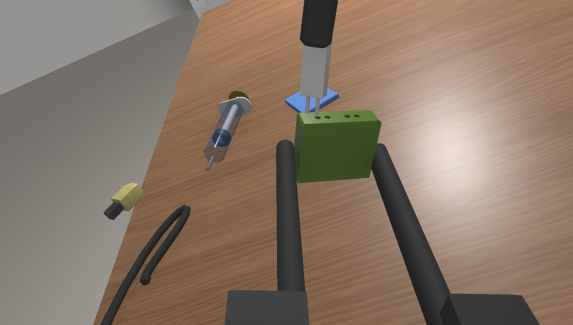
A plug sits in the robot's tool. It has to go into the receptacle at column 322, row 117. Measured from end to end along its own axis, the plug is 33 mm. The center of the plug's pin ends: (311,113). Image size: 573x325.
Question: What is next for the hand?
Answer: Tilt the plug's tail end 7° toward the viewer, pivoting on its tip. Turn it 36° anticlockwise, as seen from its tail end. Move the plug 4 mm to the right and 1 mm away from the viewer. Then push it straight in.

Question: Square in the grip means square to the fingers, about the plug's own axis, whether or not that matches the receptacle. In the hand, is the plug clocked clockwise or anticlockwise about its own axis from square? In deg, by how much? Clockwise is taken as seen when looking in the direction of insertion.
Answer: Hard to tell from this view: probably between 35° clockwise and 2° clockwise. A closer look or another angle would help.
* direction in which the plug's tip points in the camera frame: [-0.05, 0.89, 0.46]
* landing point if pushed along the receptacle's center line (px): (311,117)
